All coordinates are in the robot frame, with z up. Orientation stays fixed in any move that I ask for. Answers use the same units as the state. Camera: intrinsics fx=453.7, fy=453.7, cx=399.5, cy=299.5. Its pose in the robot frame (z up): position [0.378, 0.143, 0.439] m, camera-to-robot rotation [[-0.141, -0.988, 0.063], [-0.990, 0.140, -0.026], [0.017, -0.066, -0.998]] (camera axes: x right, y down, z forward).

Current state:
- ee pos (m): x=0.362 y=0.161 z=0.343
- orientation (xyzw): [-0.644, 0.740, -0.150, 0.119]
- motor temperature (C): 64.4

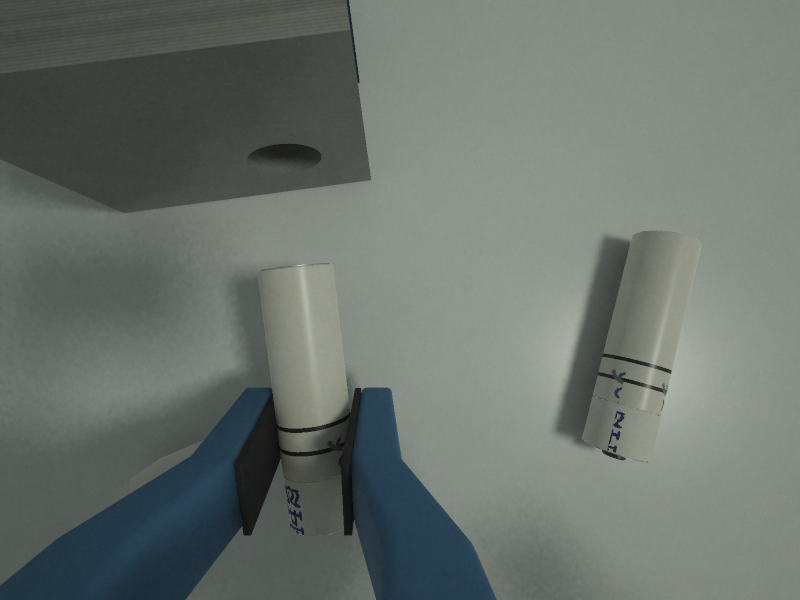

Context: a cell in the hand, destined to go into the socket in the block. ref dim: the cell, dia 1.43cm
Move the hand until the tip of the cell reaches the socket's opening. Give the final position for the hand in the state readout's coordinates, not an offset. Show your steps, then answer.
Now at x=0.362 y=0.161 z=0.343
Move by x=0.023 y=0.000 z=-0.003
x: 0.362 + 0.023 = 0.385
y: 0.161 + 0.000 = 0.161
z: 0.343 - 0.003 = 0.340
Final answer: x=0.385 y=0.161 z=0.340
